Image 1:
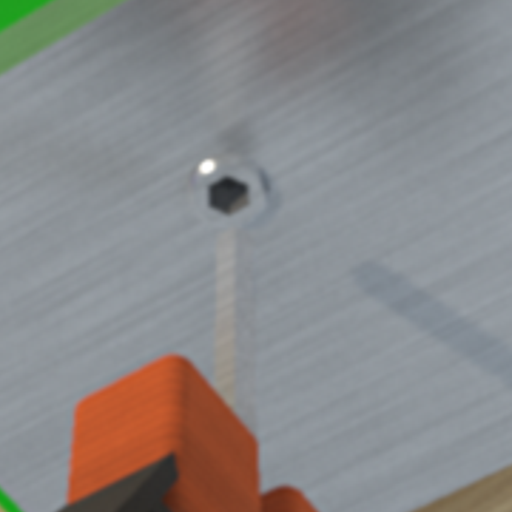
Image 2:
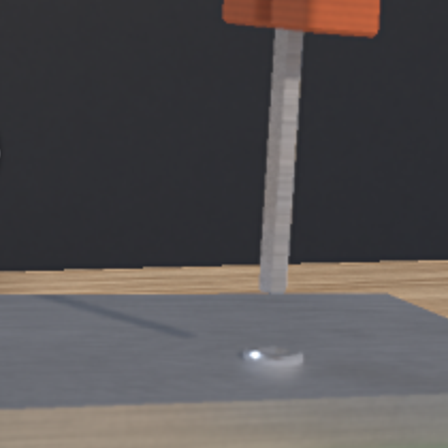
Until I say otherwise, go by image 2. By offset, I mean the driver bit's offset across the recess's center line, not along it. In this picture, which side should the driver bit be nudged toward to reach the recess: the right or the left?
It should be nudged toward the right.
